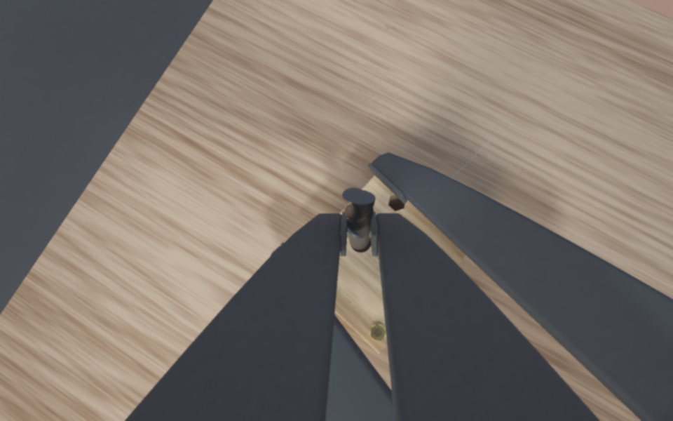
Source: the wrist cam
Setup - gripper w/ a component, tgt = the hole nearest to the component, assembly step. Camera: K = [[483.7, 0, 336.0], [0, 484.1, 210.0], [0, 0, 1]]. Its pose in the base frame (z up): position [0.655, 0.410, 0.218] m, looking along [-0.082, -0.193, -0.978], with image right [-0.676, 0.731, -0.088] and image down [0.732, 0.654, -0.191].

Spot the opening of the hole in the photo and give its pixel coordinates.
(360, 242)
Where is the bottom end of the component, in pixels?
(359, 239)
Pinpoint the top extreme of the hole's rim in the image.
(360, 231)
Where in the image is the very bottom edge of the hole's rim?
(360, 252)
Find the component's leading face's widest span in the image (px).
16 px
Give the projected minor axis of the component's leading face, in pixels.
16 px
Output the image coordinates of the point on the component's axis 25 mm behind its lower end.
(358, 230)
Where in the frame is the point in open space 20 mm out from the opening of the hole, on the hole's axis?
(358, 234)
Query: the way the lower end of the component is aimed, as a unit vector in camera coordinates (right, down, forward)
[0.05, 0.18, 0.98]
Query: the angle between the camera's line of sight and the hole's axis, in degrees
8°
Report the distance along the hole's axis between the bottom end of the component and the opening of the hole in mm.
Hard to tell when looking along the axis: roughly 0 to 11 mm. A side view would help.
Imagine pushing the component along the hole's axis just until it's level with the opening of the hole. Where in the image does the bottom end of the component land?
(359, 240)
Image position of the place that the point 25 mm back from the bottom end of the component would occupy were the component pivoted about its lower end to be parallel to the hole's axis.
(355, 229)
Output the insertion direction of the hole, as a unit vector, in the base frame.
[0.00, 0.00, -1.00]
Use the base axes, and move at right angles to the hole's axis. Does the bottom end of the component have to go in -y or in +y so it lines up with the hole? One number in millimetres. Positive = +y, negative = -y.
0.8
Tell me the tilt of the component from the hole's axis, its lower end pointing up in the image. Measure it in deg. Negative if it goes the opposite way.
1
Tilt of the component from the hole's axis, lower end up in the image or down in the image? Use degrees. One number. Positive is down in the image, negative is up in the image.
-1
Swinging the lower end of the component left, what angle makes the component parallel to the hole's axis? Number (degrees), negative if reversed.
-2
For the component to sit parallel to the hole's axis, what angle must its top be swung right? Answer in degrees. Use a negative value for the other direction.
-2
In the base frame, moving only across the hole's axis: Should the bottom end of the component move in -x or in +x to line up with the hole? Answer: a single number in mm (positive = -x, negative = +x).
0.0
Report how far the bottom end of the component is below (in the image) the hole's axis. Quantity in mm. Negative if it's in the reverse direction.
-0.6
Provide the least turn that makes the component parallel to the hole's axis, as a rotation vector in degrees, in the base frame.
[2, 1, 0]
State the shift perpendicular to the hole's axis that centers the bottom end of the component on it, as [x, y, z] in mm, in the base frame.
[0.0, 0.8, 0.0]
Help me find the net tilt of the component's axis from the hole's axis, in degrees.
2°
